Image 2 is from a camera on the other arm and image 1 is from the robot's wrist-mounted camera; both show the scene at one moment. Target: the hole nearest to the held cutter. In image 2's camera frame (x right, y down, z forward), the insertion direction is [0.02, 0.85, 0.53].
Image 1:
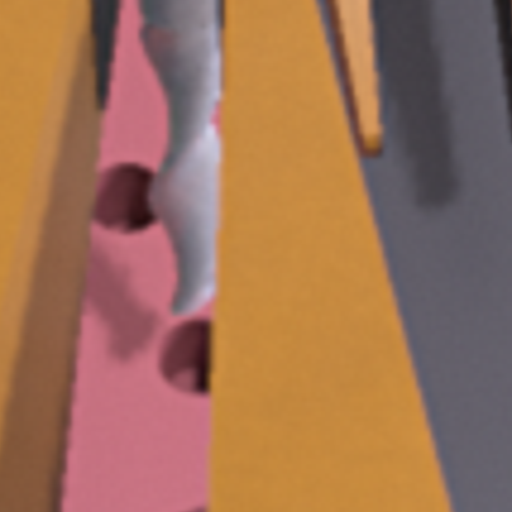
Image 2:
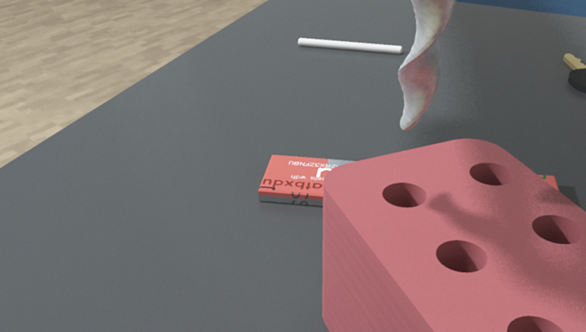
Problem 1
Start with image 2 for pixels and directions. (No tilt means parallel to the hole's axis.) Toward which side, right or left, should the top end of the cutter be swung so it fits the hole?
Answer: left

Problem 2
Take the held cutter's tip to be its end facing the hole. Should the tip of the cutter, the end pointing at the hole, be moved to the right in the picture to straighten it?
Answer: Yes

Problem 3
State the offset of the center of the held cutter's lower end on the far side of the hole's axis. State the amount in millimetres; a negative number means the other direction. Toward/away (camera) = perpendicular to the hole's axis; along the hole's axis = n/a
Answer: 0.0

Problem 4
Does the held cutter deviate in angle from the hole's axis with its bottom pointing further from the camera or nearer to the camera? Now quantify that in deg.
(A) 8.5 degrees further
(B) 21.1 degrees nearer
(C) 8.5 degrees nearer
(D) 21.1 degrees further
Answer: D

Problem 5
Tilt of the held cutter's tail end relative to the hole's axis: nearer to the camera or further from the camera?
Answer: nearer
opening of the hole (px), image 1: (200, 356)
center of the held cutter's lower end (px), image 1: (194, 292)
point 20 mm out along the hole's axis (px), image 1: (195, 298)
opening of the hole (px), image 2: (404, 194)
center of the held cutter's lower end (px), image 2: (411, 116)
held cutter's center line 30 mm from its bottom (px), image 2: (429, 16)
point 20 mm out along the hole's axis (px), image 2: (410, 124)
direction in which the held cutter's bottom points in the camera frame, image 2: [0.03, 0.60, 0.80]
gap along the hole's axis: 22.0 mm
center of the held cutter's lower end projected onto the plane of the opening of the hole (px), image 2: (404, 194)
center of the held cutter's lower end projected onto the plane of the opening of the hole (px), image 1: (200, 356)
